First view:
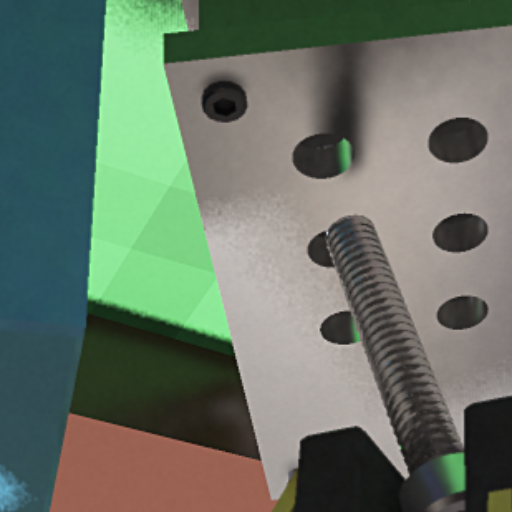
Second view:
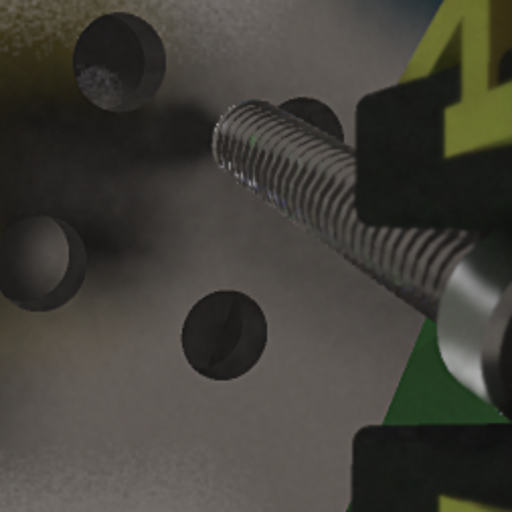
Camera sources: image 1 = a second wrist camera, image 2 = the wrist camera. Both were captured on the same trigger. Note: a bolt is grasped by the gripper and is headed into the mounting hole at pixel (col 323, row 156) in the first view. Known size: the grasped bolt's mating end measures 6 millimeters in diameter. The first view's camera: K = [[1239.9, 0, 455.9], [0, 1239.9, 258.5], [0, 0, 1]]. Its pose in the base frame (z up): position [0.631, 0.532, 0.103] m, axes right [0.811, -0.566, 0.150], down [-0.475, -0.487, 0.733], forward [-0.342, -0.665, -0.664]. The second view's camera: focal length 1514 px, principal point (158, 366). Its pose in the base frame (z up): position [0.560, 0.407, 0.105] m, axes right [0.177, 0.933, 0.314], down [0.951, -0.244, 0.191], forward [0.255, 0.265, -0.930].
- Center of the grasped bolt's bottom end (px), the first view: (349, 233)
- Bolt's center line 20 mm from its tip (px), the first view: (396, 356)
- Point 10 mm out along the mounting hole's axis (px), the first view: (330, 218)
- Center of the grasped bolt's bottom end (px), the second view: (249, 139)
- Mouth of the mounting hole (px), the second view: (301, 144)
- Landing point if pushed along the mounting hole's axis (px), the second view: (218, 135)
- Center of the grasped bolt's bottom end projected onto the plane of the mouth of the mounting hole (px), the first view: (344, 195)

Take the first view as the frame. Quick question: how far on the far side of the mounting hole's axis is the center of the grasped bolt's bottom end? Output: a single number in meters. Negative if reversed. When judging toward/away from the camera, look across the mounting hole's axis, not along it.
0.0065

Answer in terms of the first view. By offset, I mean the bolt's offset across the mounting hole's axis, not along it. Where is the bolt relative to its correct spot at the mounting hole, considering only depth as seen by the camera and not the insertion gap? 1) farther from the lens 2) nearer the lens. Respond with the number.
1

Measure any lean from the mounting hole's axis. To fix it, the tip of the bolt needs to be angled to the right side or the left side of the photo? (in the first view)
It needs to be angled to the right side.

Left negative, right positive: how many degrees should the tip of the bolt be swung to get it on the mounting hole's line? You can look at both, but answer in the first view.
9°

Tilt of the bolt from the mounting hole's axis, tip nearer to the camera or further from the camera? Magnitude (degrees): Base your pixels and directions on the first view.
Further, 4°

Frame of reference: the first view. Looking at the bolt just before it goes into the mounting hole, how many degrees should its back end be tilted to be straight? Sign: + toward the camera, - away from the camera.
-4°
